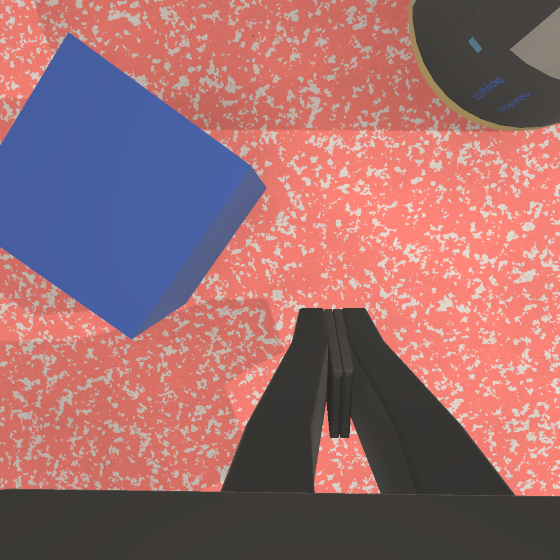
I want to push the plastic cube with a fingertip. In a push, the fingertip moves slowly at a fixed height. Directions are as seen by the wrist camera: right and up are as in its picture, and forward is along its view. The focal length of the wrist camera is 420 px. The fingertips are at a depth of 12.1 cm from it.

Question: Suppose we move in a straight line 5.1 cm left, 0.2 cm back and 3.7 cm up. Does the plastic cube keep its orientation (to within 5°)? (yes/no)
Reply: yes
